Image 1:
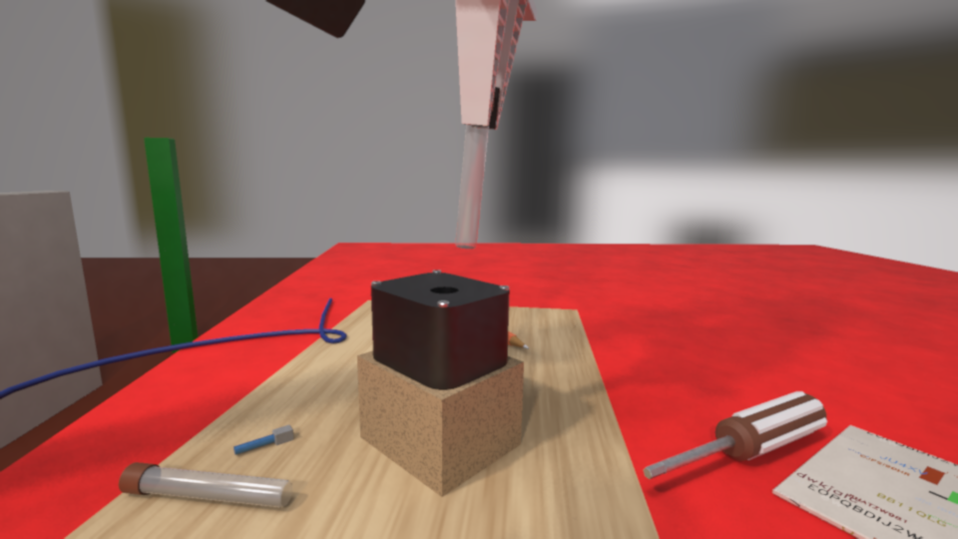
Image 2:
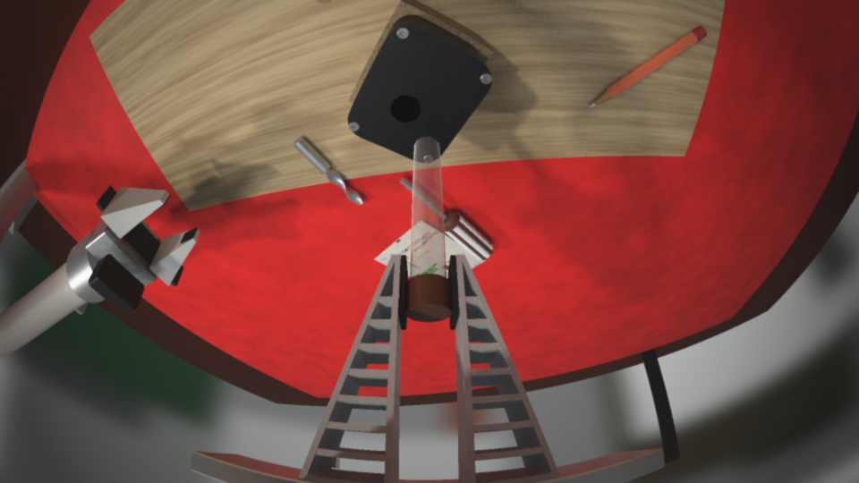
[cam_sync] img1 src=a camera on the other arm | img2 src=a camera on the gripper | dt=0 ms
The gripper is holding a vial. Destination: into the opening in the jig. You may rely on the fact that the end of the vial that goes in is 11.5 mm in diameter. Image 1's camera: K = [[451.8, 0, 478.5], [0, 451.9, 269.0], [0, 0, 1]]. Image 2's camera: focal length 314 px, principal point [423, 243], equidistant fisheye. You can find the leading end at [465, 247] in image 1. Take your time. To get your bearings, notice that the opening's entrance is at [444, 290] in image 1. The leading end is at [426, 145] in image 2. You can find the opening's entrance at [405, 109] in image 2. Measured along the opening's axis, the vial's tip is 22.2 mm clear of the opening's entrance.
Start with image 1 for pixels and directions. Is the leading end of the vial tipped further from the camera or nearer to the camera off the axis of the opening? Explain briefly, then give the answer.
If it were straight, the vial would be seen about 81° from end-on
It's seen about 79° from end-on
Its rear end leans 81 - 79 = 2° nearer to the camera, so its leading end points further from the camera
Answer: Further
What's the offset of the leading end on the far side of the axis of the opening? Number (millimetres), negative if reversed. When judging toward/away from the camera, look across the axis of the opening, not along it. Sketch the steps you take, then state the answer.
Image 1: leading end at [465, 247], opening at [444, 290]
Image 2: leading end at [426, 145], opening at [405, 109]
Let g be the gap along the axis, d the offset away from image 1's camera, and s the offset to the right in image 1
s ≈ 11.2 mm
In image 1 it looks 23.3 mm out along the axis: 0.97 g + 0.25 d - 0.01 s = 23.3
In image 2 it looks 11.2 mm across the axis (right is positive): 0.91 d + 0.41 s = 11.2
Solving: g = 22.3 mm, d = 7.3 mm
Answer: 7.3
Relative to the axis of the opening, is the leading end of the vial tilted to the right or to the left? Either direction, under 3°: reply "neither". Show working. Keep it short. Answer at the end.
Leading end at [465, 247]
50 mm back along its center line: [475, 151]
If it were straight, that would be at [466, 151]
The difference has a component of 8.2 px to the right
At about 1.94 px/mm, that's 8.2 / 1.94 = 4.2 mm
Its rear end leans asin(4.2 / 50) = 5° that way, so its leading end points to the left
Answer: Left
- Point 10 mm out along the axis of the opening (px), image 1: [444, 271]
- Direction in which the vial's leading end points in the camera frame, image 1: [-0.10, 0.97, 0.23]
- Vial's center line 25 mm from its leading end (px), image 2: [427, 182]
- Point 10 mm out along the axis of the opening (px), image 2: [404, 117]
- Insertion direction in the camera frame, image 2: [-0.01, -0.76, 0.65]
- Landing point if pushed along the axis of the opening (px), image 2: [426, 123]
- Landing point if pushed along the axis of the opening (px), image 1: [465, 286]
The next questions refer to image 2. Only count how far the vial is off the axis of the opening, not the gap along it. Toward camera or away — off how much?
8.2 mm away from the camera.
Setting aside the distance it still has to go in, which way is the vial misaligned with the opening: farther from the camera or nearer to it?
Farther
